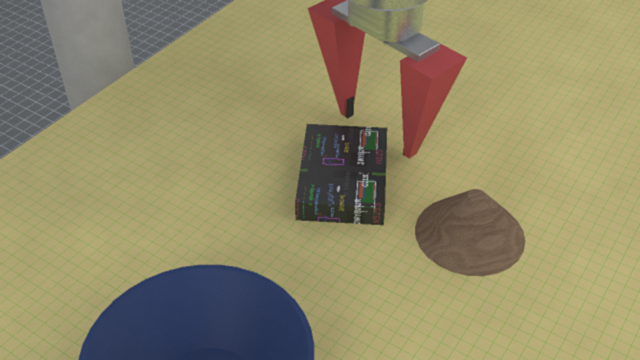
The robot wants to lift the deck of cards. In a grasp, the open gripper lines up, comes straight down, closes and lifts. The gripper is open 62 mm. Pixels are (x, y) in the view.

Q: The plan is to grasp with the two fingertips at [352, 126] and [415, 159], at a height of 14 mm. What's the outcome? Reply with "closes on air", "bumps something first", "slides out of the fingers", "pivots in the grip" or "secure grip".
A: slides out of the fingers

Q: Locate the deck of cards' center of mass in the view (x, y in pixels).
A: [343, 172]
